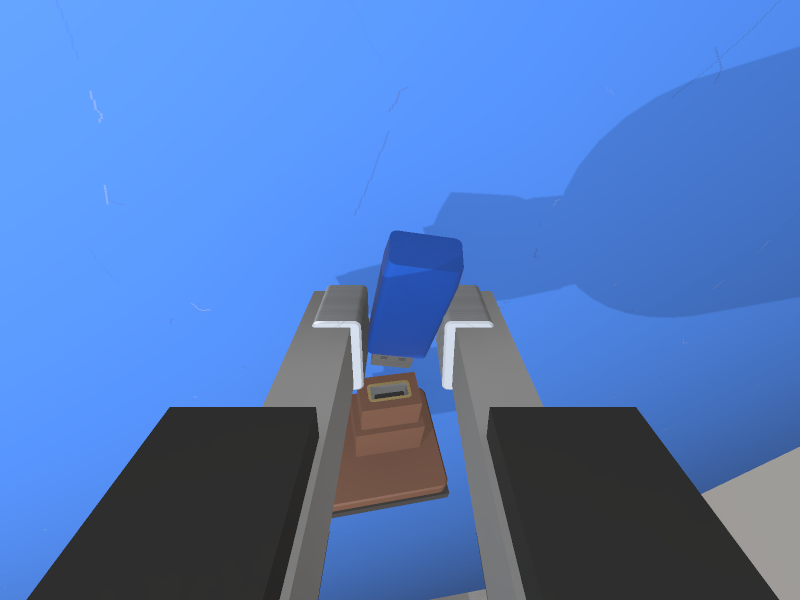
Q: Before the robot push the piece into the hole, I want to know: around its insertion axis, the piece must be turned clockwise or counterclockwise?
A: Counterclockwise
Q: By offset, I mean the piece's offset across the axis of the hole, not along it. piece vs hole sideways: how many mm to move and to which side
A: 1 mm, right
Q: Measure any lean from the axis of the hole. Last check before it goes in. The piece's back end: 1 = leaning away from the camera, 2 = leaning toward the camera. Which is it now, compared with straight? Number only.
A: 2
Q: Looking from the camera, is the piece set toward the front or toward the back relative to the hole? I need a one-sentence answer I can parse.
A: It is set toward the back.
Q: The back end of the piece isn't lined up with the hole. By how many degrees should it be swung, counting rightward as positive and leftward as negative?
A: -5.6°
